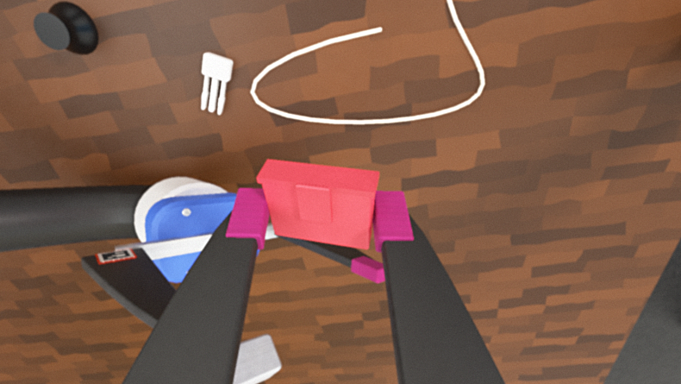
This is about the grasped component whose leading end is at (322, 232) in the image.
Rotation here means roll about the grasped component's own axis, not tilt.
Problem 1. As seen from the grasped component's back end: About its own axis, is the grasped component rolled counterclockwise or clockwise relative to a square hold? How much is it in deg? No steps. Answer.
13.4 degrees clockwise
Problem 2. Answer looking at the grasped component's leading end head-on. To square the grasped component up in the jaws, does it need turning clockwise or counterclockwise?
clockwise
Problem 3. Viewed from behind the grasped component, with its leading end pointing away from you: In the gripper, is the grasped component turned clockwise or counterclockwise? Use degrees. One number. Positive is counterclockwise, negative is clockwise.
-13.4
